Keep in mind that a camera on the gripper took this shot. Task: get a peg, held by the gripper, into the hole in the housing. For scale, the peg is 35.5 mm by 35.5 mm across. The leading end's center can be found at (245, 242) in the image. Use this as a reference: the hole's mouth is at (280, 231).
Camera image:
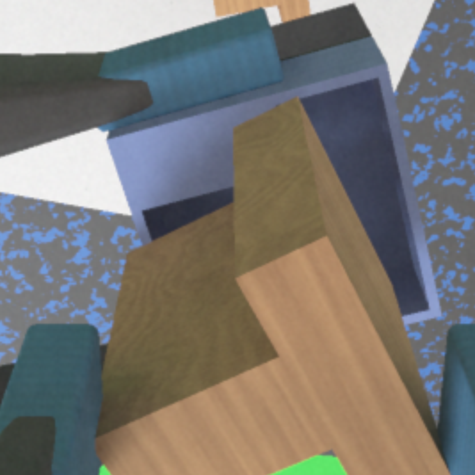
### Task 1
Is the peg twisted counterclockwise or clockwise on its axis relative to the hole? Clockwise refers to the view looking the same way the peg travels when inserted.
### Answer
counterclockwise
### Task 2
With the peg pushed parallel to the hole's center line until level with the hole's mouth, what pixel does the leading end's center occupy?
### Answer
(245, 241)
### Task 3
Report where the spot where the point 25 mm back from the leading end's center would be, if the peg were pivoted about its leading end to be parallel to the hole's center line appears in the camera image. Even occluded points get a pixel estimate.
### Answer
(248, 315)
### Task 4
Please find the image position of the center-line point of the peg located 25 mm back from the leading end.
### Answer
(247, 314)
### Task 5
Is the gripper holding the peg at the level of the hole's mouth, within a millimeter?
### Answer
yes
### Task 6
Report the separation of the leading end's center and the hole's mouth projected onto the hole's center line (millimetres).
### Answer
0.2
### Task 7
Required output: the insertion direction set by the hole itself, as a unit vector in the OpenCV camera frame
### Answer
[0.00, -0.44, 0.90]
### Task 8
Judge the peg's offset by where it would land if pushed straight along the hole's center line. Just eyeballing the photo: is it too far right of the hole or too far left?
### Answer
It's too far left.
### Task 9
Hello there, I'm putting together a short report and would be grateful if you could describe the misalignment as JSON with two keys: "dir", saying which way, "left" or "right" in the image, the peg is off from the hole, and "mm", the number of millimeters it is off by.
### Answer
{"dir": "left", "mm": 5.8}
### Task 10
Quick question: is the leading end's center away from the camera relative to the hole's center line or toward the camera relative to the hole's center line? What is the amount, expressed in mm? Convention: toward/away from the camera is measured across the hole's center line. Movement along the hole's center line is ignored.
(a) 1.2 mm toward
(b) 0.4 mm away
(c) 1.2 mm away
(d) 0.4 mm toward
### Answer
c
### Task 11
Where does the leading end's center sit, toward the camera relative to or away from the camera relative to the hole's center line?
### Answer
away
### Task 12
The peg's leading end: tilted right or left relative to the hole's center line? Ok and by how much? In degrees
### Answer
0°
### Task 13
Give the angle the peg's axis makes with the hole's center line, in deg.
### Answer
0
